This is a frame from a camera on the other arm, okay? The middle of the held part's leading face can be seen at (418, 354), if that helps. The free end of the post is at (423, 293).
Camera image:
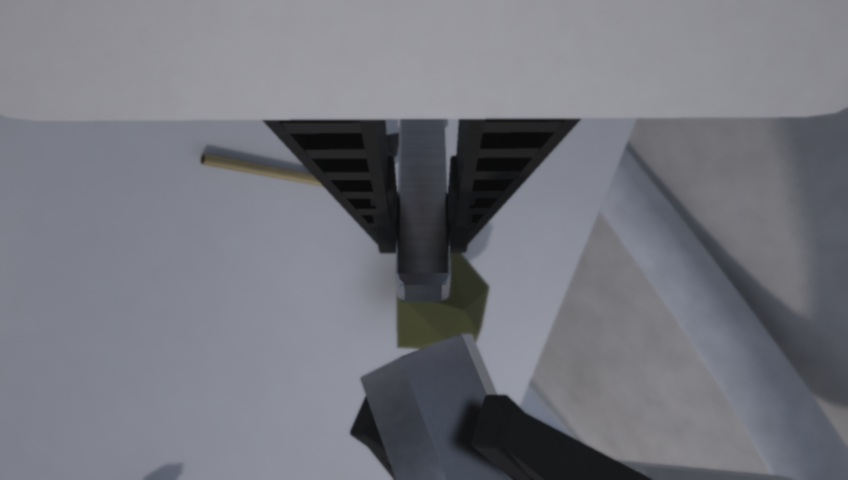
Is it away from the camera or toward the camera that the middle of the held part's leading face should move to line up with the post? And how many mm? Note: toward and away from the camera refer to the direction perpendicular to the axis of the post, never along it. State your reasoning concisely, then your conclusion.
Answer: Leading end at (418, 354), post at (423, 293)
Gap along the axis ≈ 13.4 mm
Pushed straight on, it lands at (418, 300)
Its miss has a component of 6.8 px away from the camera
Scale that way ≈ 1.82 px/mm
Offset = 6.8 / 1.82 = 3.7 mm
Final answer: Toward, 3.7 mm

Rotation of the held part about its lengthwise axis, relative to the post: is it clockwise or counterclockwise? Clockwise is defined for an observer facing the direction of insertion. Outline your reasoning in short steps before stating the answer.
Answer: Across its leading end, its midline runs from (363, 375) to (468, 334)
Matched to the post, that would run from (363, 376) to (470, 332)
So it's rolled about 12° clockwise
Final answer: Clockwise

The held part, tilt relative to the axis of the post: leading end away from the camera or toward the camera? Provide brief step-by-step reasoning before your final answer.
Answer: If it were straight, the held part would be seen about 71° from end-on
It's seen about 86° from end-on
Its tail end leans 86 - 71 = 15° away from the camera, so its leading end points toward the camera
Final answer: Toward

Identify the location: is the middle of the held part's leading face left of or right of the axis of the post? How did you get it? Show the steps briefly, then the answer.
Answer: Leading end at (418, 354), post at (423, 293)
Gap along the axis ≈ 13.4 mm
Pushed straight on, it lands at (418, 300)
Its miss has a component of 5.2 px left
Scale that way ≈ 4.19 px/mm
Offset = 5.2 / 4.19 = 1.2 mm
Final answer: Left

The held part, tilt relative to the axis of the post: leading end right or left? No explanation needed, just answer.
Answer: Left

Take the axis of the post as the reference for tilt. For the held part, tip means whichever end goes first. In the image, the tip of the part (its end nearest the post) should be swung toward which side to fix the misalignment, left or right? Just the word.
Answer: right
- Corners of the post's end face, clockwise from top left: (399, 283), (446, 283), (444, 302), (401, 303)
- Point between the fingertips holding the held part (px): (419, 415)
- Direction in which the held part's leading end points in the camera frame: [-0.37, -0.89, 0.26]
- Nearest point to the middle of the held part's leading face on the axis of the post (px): (423, 348)
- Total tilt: 26 deg
